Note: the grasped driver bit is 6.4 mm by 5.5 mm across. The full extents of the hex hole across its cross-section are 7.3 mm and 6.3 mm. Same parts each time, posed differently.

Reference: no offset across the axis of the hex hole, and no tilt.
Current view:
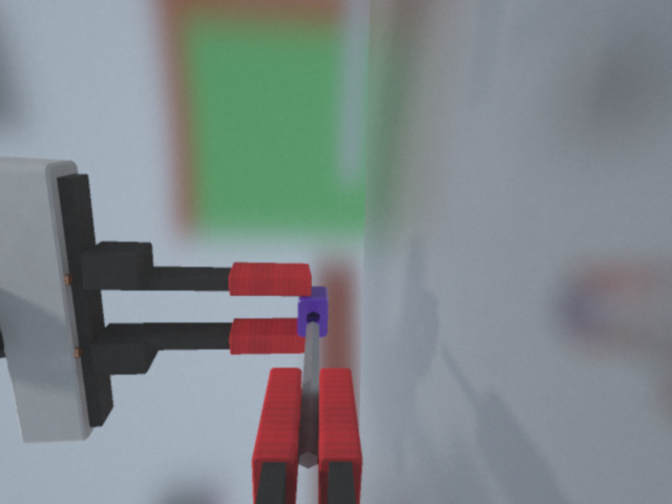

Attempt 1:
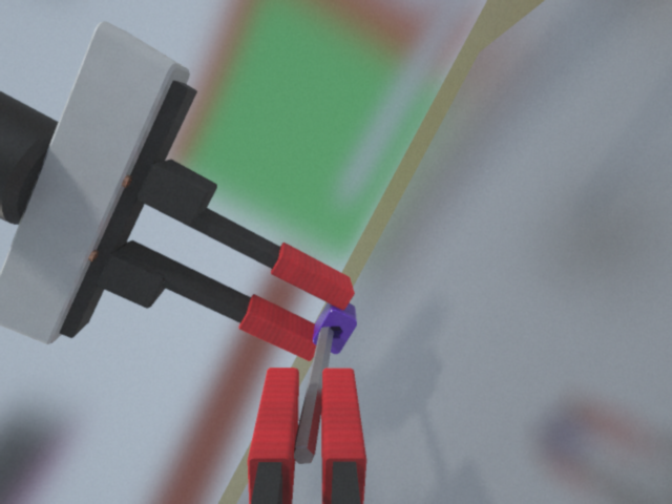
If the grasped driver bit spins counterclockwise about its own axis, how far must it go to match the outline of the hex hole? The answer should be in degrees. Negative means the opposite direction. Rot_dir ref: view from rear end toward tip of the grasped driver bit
-7.9
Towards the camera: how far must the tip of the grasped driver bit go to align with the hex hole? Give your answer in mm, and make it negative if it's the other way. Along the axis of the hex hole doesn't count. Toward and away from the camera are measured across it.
0
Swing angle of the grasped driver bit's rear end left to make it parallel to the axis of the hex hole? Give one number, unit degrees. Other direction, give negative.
-3.0
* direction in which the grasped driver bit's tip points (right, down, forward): [0.06, -0.25, 0.97]

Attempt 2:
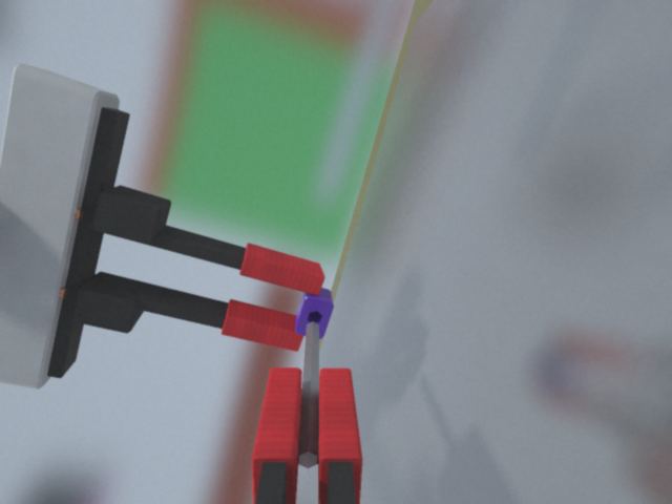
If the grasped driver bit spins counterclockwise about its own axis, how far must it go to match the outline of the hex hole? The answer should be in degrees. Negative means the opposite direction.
-15.8
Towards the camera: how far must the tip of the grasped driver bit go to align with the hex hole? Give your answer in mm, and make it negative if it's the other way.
1
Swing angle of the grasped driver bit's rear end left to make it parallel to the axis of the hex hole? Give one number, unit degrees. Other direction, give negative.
-1.6
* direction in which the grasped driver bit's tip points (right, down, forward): [-0.04, -0.29, 0.96]
